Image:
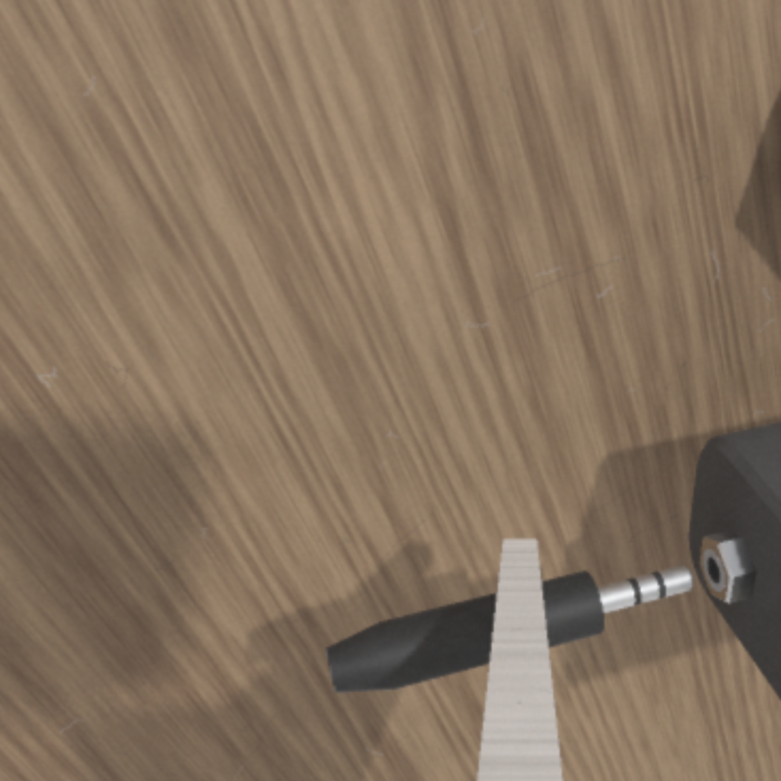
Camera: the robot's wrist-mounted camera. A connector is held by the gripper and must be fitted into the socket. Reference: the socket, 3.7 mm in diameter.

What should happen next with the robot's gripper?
It's lined up and straight, so guide it straight in.
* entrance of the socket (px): (714, 570)
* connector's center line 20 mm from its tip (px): (548, 613)
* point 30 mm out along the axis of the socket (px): (502, 625)
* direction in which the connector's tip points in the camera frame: [0.94, -0.19, 0.27]
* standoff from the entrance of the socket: 4 mm
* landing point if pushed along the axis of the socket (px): (714, 570)
